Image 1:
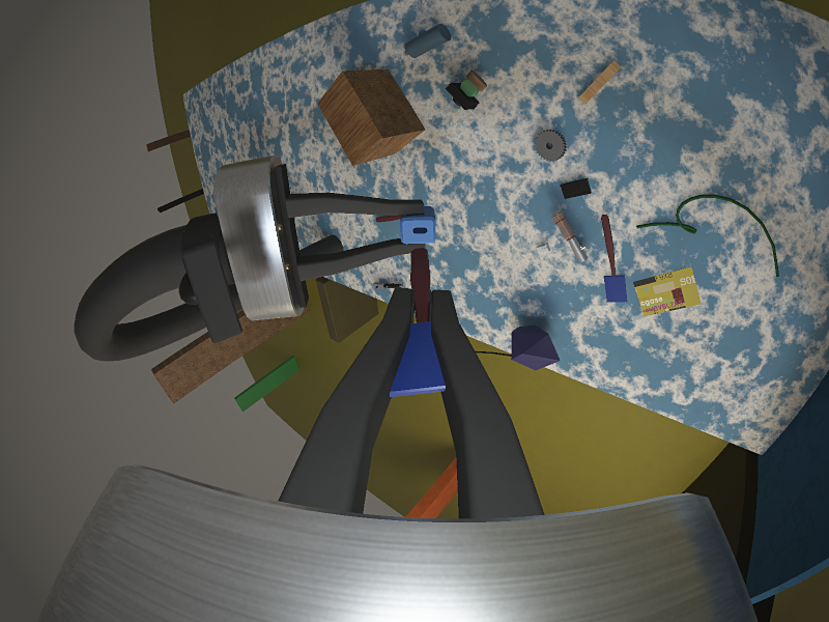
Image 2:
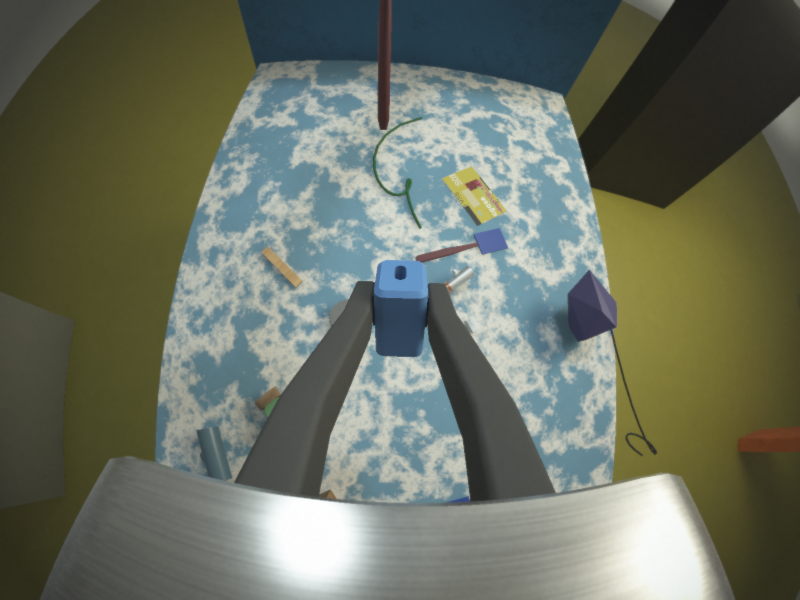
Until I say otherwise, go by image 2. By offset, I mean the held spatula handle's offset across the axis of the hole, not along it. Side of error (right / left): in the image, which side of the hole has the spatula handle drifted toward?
Left
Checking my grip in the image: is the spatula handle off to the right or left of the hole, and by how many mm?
Left, 7.7 mm
